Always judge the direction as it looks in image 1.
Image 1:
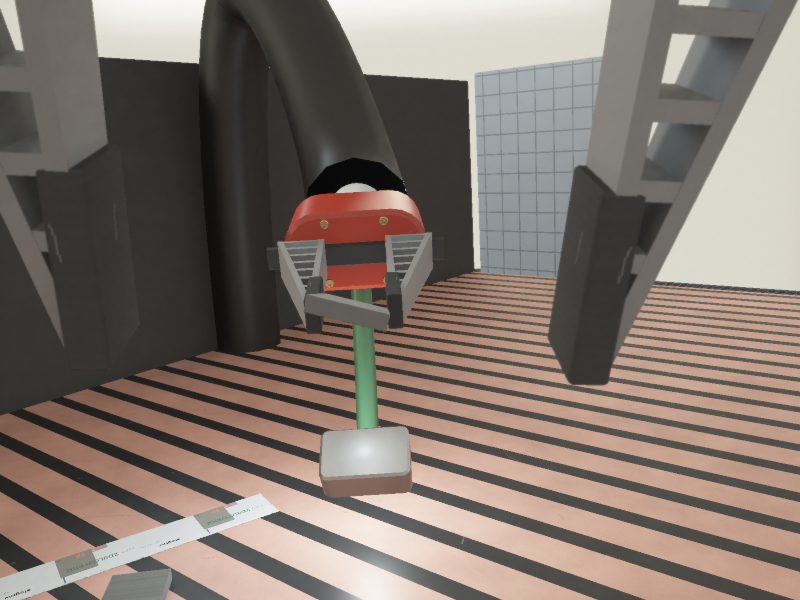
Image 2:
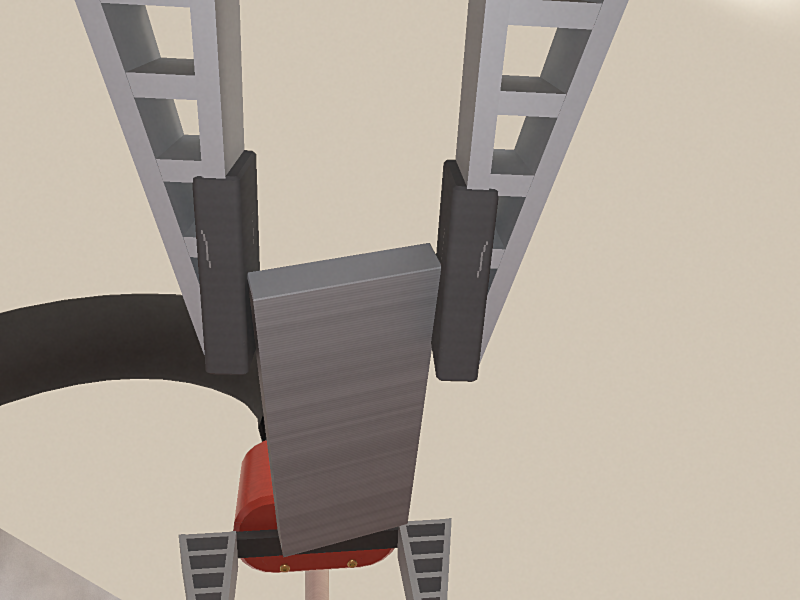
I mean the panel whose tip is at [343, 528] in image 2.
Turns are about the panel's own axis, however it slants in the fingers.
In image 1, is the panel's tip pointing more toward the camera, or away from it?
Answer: Toward
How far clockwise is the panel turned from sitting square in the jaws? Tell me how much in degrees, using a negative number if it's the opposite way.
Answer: 17
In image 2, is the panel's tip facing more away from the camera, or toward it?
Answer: Away
